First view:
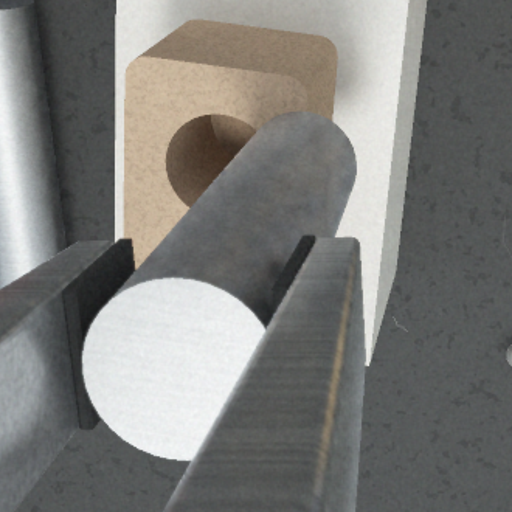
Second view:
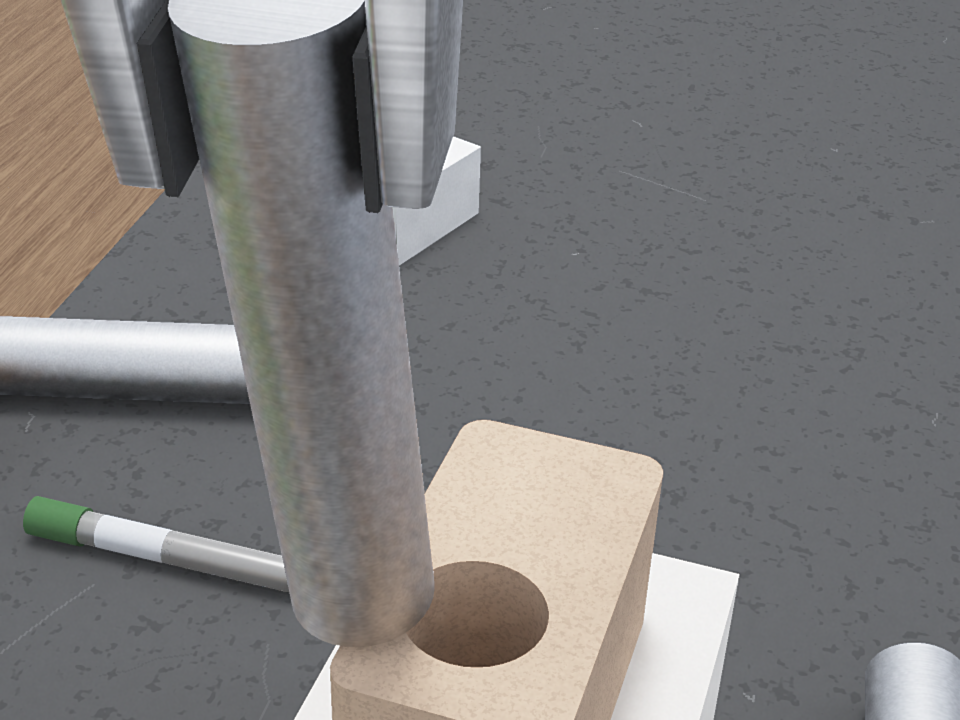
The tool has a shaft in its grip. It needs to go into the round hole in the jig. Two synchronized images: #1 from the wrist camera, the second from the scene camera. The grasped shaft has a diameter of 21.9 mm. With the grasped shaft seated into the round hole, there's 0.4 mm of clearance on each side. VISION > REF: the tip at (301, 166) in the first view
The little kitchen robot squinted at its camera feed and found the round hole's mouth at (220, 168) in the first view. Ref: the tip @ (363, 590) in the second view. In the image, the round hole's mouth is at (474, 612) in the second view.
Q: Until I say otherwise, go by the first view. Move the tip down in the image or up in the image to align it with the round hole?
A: Down
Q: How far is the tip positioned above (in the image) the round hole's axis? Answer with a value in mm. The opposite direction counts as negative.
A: 2.0
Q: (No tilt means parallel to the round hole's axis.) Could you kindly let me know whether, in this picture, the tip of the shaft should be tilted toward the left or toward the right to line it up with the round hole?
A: The tip should be tilted toward the right.
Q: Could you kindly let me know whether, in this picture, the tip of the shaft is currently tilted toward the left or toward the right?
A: The tip is tilted toward the left.
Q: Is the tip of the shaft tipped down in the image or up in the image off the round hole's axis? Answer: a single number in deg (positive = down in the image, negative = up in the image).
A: 6
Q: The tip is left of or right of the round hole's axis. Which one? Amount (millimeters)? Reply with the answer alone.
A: Right, 17.0 mm
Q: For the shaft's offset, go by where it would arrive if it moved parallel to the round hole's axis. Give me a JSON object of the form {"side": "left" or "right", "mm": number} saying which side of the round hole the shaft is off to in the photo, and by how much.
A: {"side": "right", "mm": 17.0}
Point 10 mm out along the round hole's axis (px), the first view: (206, 185)
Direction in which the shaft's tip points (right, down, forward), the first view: [0.04, -0.27, 0.96]
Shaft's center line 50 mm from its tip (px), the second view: (322, 337)
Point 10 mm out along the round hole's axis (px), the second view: (476, 563)
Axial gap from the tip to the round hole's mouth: 2.5 mm
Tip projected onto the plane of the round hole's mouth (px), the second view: (363, 602)
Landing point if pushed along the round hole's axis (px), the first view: (304, 161)
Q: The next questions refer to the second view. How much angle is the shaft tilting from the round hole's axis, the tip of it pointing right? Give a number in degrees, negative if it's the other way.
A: 5
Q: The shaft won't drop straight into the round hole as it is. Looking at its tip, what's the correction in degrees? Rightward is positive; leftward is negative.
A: -5°
